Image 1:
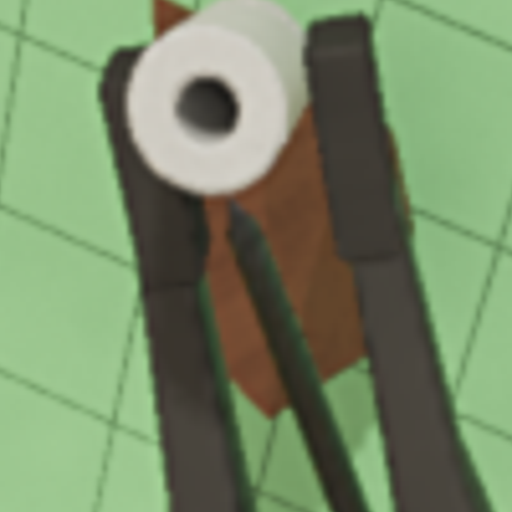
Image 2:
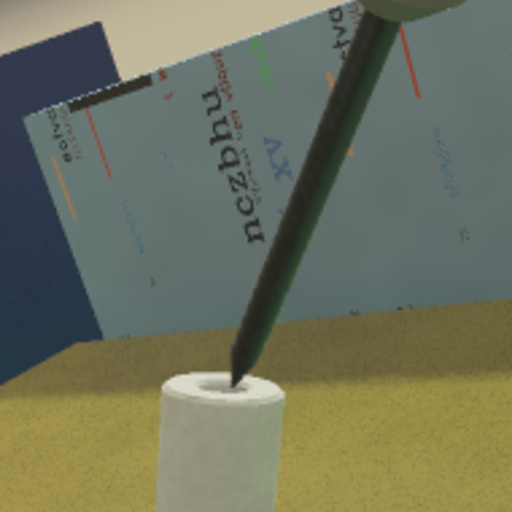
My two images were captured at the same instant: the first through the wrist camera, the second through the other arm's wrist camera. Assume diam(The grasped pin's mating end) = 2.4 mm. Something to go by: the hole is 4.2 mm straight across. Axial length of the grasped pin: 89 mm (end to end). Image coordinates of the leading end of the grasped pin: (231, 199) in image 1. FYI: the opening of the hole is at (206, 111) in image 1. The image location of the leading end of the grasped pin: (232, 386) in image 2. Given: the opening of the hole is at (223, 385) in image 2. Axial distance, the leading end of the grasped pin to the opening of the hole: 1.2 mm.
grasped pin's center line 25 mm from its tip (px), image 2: (344, 110)
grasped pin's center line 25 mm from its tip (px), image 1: (332, 463)
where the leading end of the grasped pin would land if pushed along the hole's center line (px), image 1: (233, 196)
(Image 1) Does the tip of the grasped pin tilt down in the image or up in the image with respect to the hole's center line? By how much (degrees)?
up, 28°
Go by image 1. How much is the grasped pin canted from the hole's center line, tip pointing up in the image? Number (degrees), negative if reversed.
28
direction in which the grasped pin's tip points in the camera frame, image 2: [-0.20, 0.62, 0.76]
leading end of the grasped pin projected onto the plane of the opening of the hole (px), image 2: (230, 401)
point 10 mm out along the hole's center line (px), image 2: (231, 263)
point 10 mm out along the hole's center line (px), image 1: (189, 130)
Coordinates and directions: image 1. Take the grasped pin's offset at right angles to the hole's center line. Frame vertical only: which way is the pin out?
Toward the bottom
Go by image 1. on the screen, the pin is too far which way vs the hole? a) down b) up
a
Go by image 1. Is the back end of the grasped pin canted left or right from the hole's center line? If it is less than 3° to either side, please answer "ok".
right
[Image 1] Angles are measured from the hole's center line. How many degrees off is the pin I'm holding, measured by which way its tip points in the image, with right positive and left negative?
-17°
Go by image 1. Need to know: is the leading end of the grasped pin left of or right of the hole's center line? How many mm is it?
right, 1.4 mm
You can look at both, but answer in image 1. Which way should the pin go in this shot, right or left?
It should go left.
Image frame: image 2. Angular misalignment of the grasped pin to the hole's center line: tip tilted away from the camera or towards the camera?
away
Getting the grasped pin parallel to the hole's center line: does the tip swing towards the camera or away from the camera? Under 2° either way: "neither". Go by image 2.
towards
